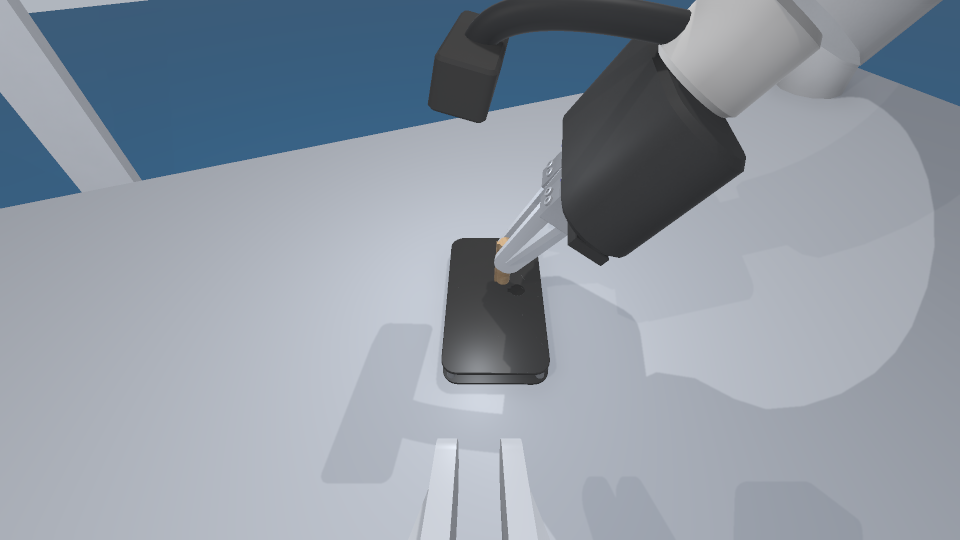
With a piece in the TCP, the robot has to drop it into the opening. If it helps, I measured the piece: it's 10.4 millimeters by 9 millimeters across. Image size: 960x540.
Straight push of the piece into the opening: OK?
No. Tilt the piece's top 2° left, pivoting on its bottom. Roll it 9° clockwise, as seen from its top. Shift the piece 10 mm right and 7 mm to the near side. Then slide it straight in.
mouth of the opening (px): (517, 289)
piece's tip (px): (502, 279)
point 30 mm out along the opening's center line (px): (519, 258)
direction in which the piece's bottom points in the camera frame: [-0.02, 0.68, 0.73]
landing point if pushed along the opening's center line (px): (502, 281)
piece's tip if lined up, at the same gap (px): (517, 288)
